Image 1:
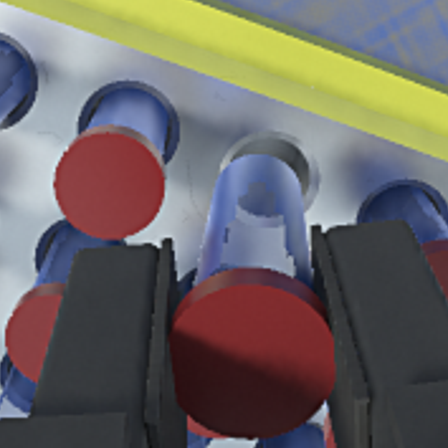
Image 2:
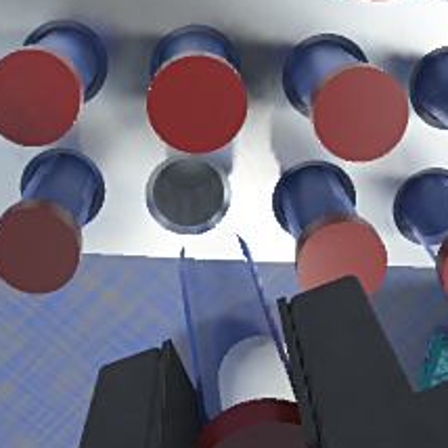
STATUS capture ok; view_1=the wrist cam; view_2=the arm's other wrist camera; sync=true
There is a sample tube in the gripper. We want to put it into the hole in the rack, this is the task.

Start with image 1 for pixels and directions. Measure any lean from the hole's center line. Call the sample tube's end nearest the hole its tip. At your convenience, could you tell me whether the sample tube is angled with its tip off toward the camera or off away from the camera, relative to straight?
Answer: Away

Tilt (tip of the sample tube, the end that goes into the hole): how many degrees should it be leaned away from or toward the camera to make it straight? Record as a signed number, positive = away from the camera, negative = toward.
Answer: -3.1°

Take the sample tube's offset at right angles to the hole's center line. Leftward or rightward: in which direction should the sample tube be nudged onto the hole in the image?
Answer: Rightward

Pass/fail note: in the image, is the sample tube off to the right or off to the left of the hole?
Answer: Off to the left

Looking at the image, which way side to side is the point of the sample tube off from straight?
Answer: Right

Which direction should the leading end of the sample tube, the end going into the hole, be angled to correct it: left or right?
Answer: left

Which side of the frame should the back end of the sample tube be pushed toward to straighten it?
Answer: Right

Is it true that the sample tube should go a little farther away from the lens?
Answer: Yes
